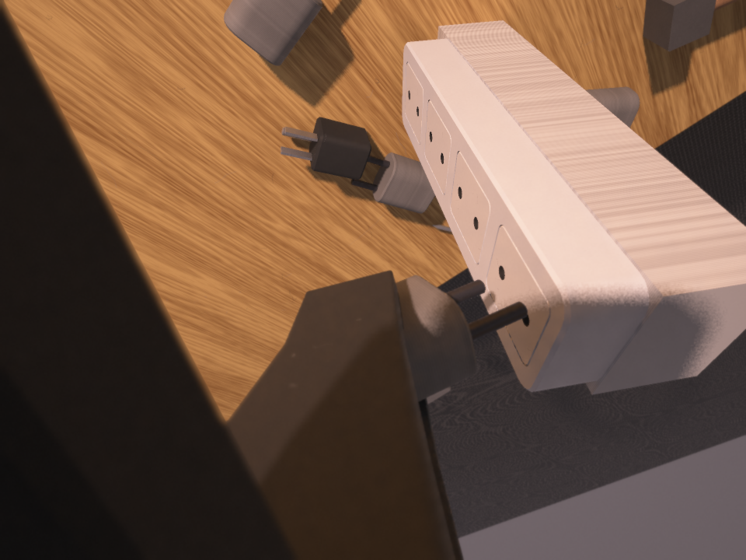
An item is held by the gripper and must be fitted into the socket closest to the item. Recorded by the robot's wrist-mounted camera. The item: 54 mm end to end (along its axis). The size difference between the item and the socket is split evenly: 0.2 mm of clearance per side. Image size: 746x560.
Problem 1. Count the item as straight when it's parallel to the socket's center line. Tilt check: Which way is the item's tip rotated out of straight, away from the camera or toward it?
The tip is rotated 5.6° away from the camera.
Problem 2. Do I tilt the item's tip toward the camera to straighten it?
Yes.
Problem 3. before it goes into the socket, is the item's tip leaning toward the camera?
no
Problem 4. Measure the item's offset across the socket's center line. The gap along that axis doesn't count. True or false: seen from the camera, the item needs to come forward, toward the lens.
False
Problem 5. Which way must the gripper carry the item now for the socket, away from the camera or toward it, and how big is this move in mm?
Away from the camera, 14 mm.
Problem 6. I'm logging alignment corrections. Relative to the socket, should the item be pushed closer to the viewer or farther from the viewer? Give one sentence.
It should be pushed farther from the viewer.
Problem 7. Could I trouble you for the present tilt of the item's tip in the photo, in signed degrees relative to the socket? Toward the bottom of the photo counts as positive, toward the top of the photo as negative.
-13.8°
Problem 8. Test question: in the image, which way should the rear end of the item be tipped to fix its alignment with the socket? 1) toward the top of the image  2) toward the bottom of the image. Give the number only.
1
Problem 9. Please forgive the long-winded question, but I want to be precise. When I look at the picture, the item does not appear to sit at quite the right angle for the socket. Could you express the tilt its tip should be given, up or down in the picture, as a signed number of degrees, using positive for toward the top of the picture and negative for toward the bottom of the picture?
-13.8°
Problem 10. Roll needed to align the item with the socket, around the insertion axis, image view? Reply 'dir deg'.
cw 26.5
